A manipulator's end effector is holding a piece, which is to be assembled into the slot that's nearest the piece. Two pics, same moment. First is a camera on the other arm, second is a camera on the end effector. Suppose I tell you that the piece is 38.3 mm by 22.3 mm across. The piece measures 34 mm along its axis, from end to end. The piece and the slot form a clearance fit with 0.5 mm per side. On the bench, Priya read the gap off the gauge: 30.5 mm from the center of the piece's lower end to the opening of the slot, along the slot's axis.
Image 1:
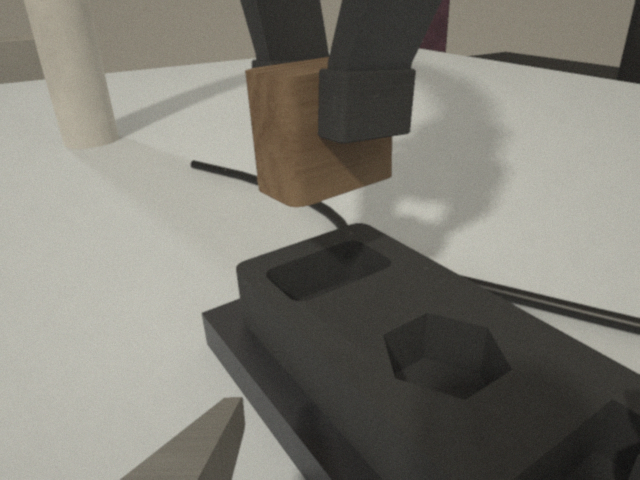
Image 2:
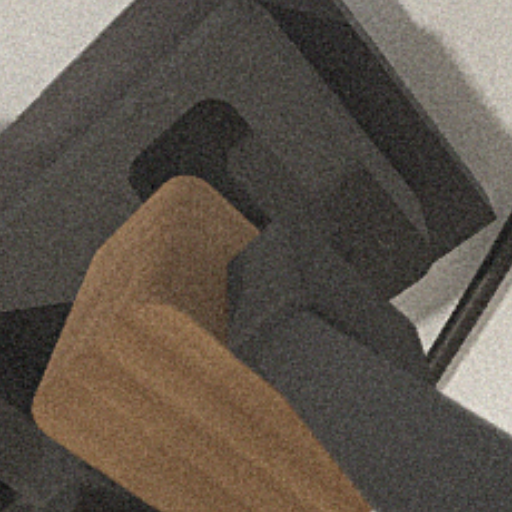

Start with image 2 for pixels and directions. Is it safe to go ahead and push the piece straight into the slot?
Not yet. Roll the piece 3 degrees clockwise, as seen from its tail end. Then guide it straight in.
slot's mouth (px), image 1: [329, 268]
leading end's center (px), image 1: [326, 181]
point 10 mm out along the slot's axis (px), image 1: [328, 241]
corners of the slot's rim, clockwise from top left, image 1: [260, 272], [354, 238], [397, 263], [297, 305]
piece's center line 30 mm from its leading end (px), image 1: [321, 79]
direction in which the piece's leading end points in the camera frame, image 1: [0.05, 0.89, 0.45]
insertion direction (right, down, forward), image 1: [0.04, 0.88, 0.47]
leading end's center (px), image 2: [232, 304]
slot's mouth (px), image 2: [244, 215]
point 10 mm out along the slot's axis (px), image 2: [240, 241]
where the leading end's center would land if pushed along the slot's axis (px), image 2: [244, 215]
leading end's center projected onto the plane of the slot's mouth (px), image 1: [329, 268]
